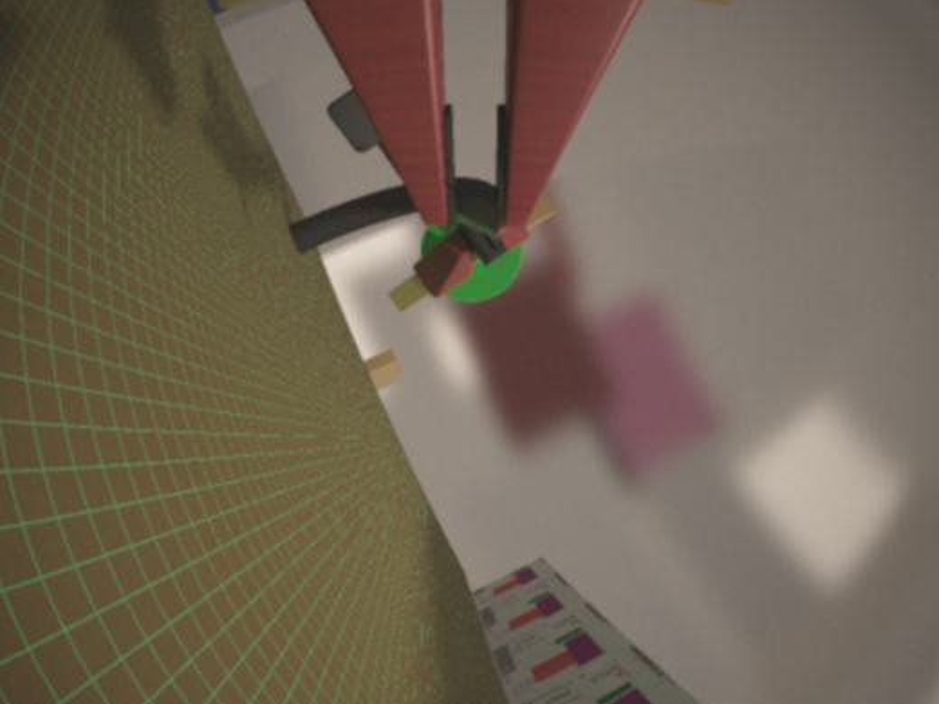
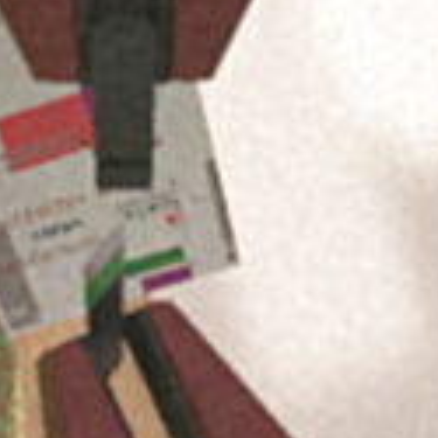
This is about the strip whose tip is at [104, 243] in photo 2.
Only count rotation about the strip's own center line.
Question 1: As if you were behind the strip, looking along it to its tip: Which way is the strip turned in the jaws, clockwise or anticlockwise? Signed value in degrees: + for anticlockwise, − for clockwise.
-29
